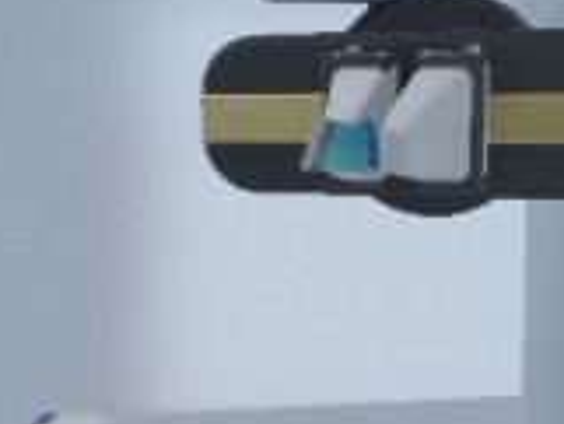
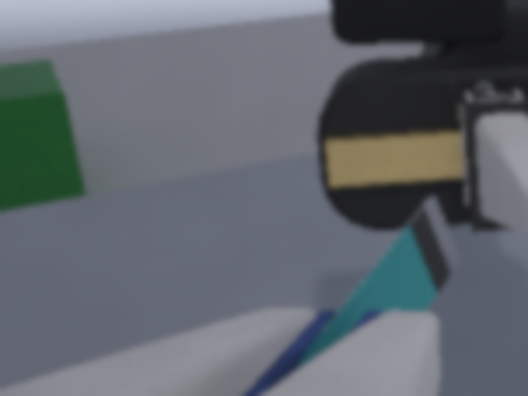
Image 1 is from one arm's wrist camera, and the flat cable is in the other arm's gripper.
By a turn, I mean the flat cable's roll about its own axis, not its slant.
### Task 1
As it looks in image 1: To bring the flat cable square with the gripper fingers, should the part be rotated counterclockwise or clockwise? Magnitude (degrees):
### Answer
18.5° counterclockwise

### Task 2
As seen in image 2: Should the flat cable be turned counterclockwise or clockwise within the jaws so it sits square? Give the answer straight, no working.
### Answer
Clockwise

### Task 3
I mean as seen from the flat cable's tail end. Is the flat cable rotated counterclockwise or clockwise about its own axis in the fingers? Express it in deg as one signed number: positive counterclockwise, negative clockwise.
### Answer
18.5

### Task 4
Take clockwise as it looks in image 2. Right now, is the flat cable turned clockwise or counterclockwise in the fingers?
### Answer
Counterclockwise
